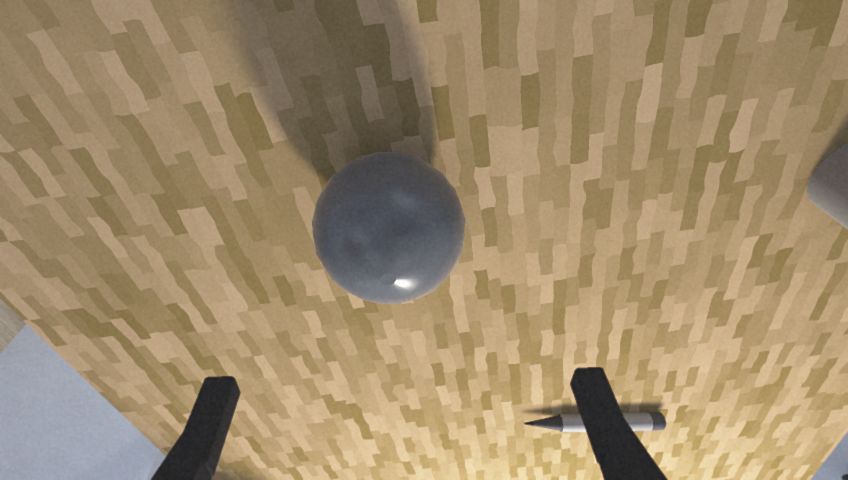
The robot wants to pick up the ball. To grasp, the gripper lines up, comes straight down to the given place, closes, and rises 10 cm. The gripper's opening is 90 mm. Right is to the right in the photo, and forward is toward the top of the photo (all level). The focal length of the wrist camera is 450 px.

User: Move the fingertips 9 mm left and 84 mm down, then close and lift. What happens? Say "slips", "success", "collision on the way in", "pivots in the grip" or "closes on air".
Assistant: slips

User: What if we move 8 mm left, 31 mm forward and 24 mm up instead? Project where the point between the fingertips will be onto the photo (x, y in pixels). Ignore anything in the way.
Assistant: [361, 392]

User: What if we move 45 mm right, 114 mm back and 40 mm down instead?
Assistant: [501, 446]

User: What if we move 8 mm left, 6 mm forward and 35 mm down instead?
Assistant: [379, 276]
